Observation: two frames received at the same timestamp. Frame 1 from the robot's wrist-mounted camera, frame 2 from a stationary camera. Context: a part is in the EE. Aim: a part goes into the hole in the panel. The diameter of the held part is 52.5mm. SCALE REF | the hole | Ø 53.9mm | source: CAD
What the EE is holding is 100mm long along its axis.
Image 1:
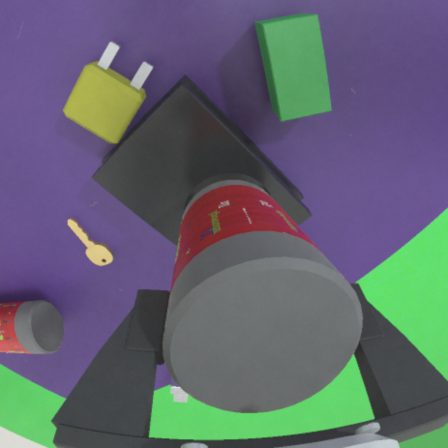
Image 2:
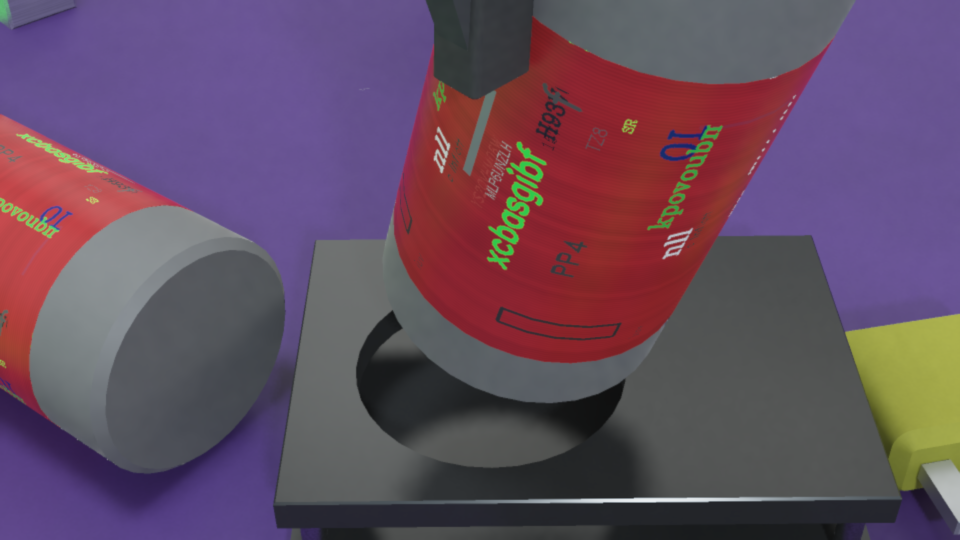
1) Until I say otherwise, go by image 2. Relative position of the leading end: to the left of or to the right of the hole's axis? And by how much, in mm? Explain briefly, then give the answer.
Leading end at x=522, y=284, hole at x=490, y=366
Gap along the axis ≈ 25.5 mm
Pushed straight in, it lands at x=520, y=383
Its miss has a component of 30.1 px right
Scale that way ≈ 5.04 px/mm
Offset = 30.1 / 5.04 = 6.0 mm
Answer: 6.0 mm right
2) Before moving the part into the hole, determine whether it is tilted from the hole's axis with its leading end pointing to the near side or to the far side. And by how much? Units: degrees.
14 degrees to the far side
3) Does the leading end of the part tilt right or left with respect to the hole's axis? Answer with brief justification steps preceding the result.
Leading end at x=522, y=284
50 mm back along its center line: x=598, y=96
If it were straight, that would be at x=526, y=42
The difference has a component of 70.5 px right
At about 6.42 px/mm, that's 70.5 / 6.42 = 11.0 mm
Its tail end leans asin(11.0 / 50) = 13° that way, so its leading end points left
Answer: Left
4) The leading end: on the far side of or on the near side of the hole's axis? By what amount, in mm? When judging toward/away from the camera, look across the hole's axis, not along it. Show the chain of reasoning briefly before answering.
Image 2: leading end at x=522, y=284, hole at x=490, y=366
Image 1: leading end at x=231, y=228, hole at x=229, y=212
Let g be the gap along the axis, d the offset away from image 2's camera, and s the offset to the right in image 2
s ≈ 6.0 mm
In image 2 it looks 15.1 mm out along the axis: 0.72 g + 0.69 d - 0.01 s = 15.1
In image 1 it looks 0.4 mm across the axis (right is positive): -0.81 d - 0.59 s = 0.4
Solving: g = 25.7 mm, d = -4.9 mm
Answer: 4.9 mm to the near side
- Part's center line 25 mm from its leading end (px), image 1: x=236, y=245
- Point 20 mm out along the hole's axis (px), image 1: x=231, y=233
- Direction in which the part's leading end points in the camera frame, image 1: [-0.02, -0.11, 0.99]
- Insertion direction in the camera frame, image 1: [0.00, -0.43, 0.90]
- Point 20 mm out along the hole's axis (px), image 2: x=490, y=289
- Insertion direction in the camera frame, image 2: [0.01, 0.77, 0.63]
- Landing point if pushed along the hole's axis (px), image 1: x=228, y=201
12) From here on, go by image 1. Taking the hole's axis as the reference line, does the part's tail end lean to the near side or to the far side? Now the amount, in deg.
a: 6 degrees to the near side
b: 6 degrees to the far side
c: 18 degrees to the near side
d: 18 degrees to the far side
c
